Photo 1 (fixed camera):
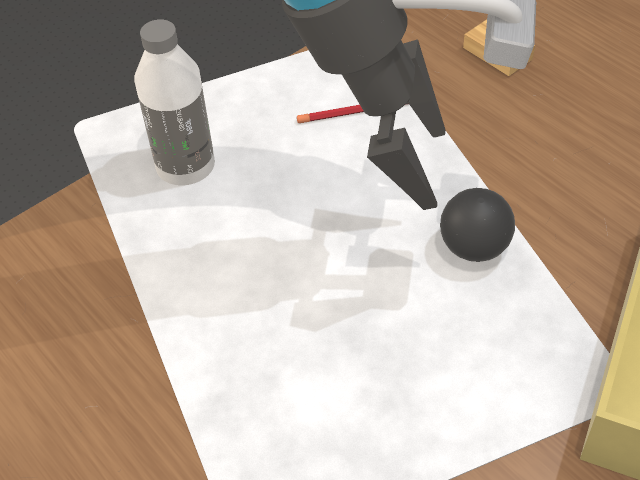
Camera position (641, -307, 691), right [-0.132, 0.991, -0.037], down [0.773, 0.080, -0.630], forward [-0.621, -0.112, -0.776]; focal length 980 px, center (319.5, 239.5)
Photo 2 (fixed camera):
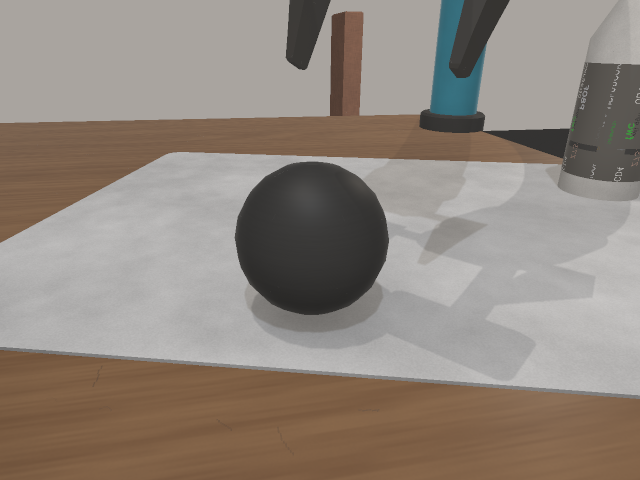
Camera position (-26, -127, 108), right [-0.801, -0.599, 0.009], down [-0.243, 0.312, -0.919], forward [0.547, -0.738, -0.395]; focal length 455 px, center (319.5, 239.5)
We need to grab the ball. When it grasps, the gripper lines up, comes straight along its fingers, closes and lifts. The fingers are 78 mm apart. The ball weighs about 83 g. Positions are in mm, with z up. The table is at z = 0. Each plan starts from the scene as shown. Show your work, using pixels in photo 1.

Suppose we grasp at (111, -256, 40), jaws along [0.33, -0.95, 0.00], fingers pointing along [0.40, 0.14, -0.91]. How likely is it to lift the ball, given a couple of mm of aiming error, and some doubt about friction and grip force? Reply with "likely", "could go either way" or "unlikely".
Open fingertips: (446, 252) and (535, 236)
Their height above the table: 40 mm
Way in: clear.
The fingers overlap it by 24 mm from their tips.
They meet a corner or a slope.
That's too steep for friction to hold.
Answer: unlikely

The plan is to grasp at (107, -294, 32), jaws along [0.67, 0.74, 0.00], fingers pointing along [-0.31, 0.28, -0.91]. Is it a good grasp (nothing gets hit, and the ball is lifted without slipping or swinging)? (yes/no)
Open fingertips: (414, 217) and (479, 270)
Their height above the table: 32 mm
Way in: clear.
The fingers overlap it by 4 mm from their tips.
They only catch its edge, so the first finger pushes it aside.
Answer: no

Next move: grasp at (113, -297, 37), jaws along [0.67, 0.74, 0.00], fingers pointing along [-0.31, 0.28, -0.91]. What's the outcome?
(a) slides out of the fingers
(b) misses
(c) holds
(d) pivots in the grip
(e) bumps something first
Open fingertips: (410, 219) and (475, 272)
Their height above the table: 37 mm
Way in: clear.
Between the pads: nothing. They close 6 mm to the side of it.
Answer: b
